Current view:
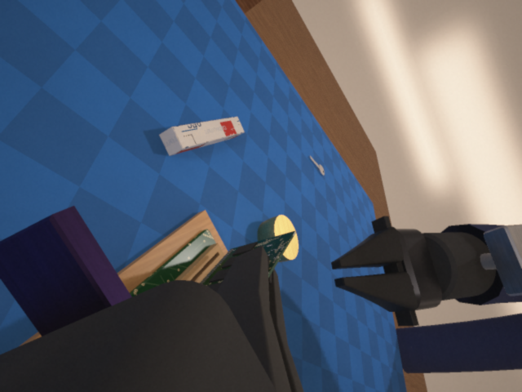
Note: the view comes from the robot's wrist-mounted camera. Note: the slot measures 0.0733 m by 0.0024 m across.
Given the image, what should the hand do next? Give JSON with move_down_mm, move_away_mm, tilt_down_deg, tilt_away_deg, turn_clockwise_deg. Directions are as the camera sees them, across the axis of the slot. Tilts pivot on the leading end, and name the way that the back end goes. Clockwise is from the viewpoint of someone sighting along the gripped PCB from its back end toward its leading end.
{"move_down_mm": -0.1, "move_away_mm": -0.1, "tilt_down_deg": 0, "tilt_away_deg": 0, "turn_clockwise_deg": 0}
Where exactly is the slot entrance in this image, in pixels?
(188, 284)
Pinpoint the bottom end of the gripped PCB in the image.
(202, 281)
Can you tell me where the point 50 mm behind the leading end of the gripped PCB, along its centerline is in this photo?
(272, 265)
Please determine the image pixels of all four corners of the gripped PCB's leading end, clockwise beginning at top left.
(229, 250), (230, 252), (164, 326), (162, 323)
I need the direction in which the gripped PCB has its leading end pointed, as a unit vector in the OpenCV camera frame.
[-0.81, 0.30, 0.50]
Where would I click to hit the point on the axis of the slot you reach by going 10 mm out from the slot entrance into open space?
(200, 282)
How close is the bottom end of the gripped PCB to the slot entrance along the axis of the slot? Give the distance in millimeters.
11 mm
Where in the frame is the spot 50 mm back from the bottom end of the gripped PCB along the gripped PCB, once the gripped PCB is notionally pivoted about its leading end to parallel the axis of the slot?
(272, 265)
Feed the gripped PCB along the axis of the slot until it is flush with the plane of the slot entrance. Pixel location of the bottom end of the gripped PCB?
(188, 284)
